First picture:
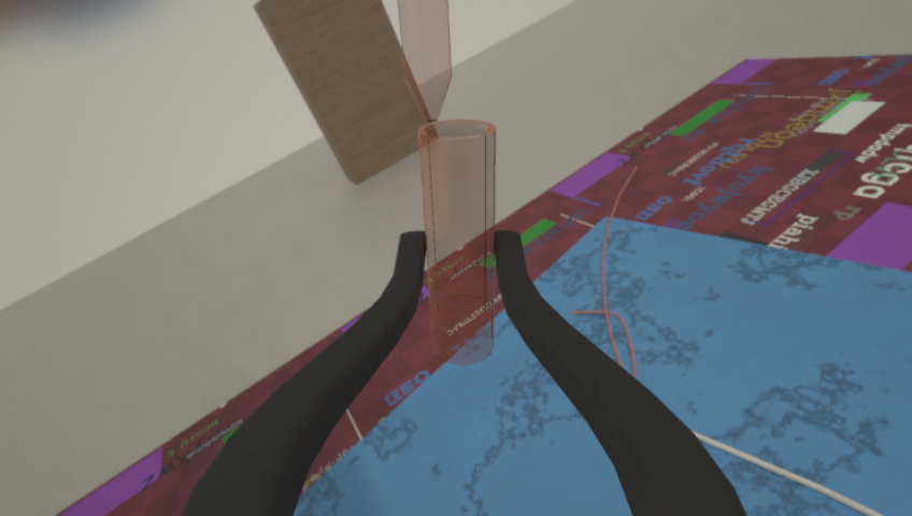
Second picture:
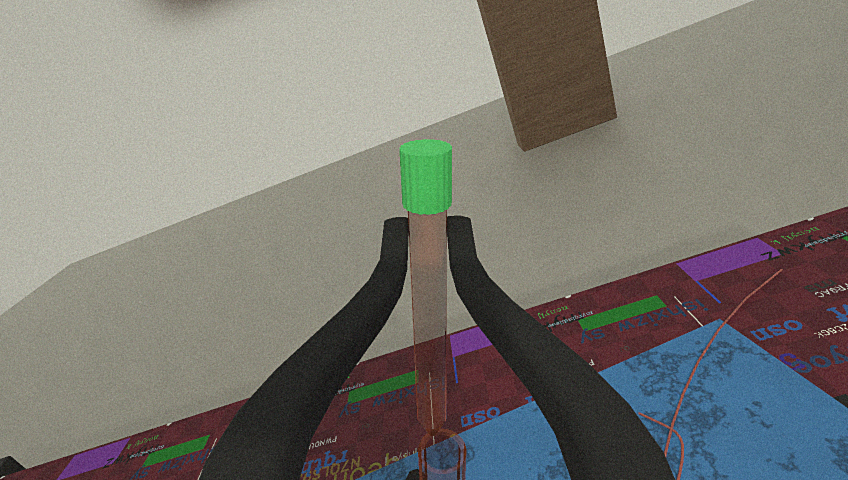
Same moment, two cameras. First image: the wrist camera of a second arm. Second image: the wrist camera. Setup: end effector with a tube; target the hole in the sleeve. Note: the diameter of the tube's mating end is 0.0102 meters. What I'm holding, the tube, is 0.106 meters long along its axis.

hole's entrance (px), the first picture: (456, 128)
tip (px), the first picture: (431, 120)
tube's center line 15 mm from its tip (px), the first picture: (426, 47)
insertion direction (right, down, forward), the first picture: [0.03, 0.88, 0.48]
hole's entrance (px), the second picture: (442, 450)
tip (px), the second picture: (432, 433)
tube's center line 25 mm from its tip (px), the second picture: (431, 384)
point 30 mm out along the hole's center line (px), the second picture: (441, 394)
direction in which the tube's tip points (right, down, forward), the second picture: [0.02, 0.87, 0.50]
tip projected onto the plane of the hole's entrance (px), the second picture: (432, 434)
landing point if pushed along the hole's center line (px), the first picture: (431, 125)

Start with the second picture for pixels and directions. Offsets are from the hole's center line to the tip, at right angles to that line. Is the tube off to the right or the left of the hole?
It's off to the left.

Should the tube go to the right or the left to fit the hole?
It should go to the right.

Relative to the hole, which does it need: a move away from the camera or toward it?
toward

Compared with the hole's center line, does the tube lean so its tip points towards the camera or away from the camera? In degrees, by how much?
3.1 degrees towards

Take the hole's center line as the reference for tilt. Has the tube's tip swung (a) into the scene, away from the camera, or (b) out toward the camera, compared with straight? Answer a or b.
b

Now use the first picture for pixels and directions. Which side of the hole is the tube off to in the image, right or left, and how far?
Left, 5.5 mm
